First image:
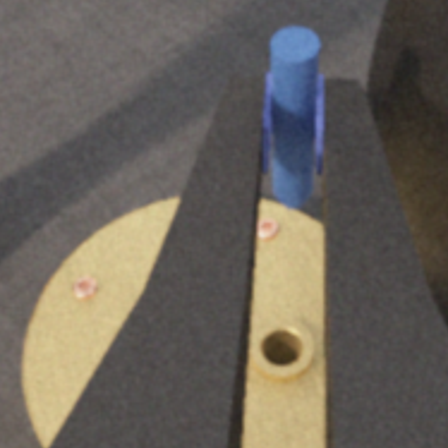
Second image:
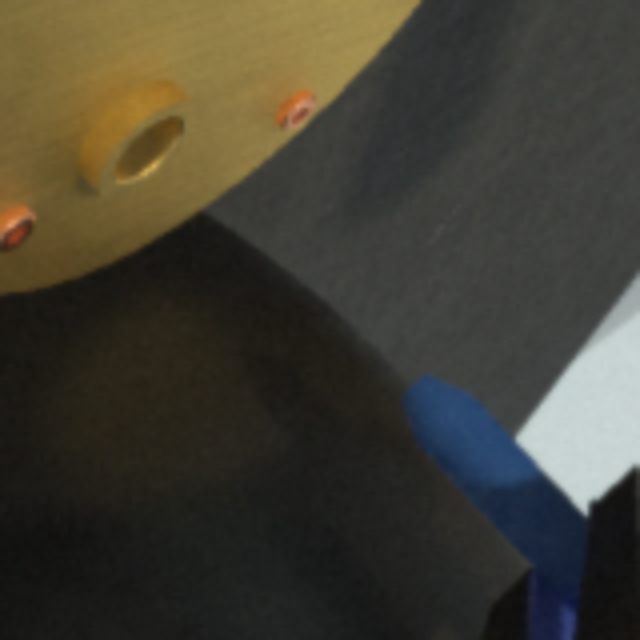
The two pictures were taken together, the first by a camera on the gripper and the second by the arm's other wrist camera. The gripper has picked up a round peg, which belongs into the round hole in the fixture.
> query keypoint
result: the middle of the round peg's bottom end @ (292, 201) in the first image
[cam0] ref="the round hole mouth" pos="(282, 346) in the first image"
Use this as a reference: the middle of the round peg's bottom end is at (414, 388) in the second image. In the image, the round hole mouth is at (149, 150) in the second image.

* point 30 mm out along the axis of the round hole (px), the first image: (282, 259)
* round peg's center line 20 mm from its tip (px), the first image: (294, 124)
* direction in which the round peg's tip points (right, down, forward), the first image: [-0.02, 0.61, 0.79]
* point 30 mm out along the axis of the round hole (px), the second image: (370, 384)
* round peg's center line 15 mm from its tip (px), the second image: (526, 505)
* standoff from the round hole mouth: 31 mm
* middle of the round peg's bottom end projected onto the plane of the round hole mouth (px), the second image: (199, 161)
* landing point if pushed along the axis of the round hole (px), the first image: (291, 295)
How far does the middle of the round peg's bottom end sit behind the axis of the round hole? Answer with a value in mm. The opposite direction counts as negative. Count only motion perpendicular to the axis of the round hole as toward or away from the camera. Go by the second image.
11
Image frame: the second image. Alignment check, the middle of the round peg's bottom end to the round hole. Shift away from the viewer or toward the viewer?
toward
